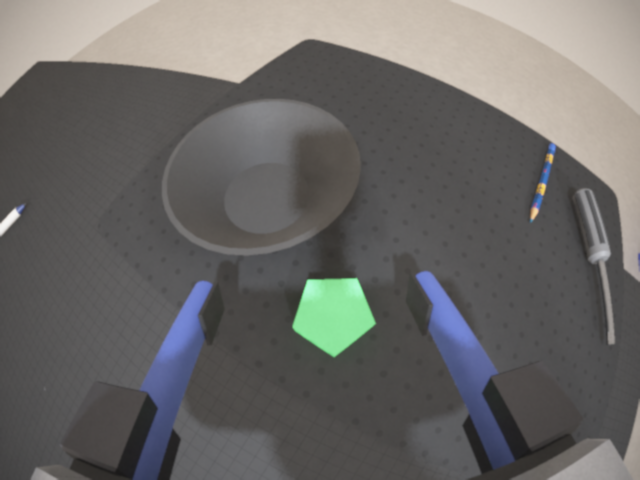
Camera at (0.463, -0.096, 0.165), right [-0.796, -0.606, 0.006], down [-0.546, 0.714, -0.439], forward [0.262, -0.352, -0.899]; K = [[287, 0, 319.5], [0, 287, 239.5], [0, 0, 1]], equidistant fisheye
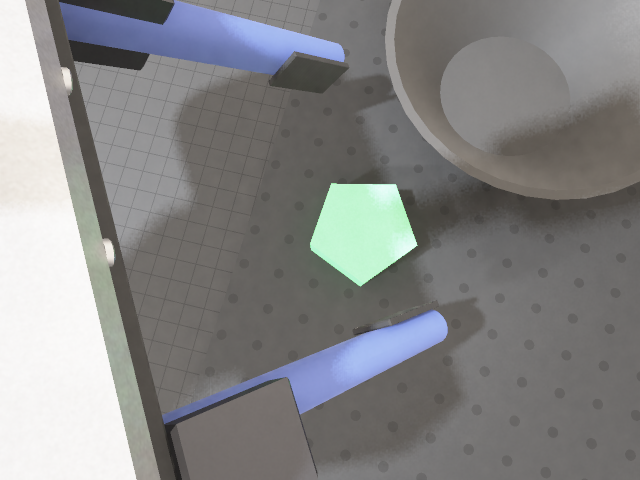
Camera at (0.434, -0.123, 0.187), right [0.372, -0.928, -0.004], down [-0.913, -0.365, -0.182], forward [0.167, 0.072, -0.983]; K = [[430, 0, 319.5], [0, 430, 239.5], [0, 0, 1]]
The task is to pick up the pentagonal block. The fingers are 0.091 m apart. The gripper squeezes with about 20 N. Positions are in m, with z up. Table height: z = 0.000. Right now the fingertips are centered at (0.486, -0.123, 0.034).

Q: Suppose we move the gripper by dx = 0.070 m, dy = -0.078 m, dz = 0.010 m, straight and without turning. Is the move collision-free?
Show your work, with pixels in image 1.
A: Path of the gripper's tip: (314, 293) to (302, 123)
Height above the table: 0.034 m to 0.044 m
After 0.016 m, a finger hits the bowl at (218, 251).
Answer: No.
